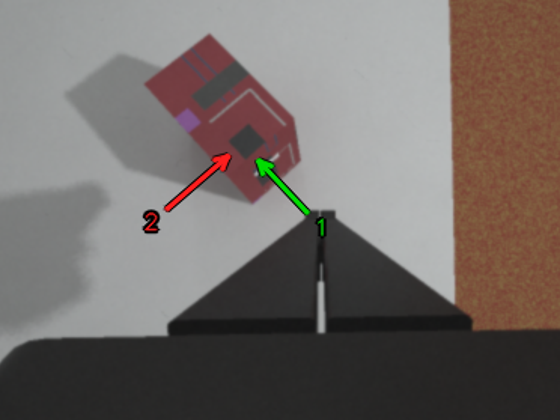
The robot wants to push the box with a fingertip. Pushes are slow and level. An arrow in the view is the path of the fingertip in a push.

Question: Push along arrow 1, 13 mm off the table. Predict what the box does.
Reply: It slides along with almost no turn.
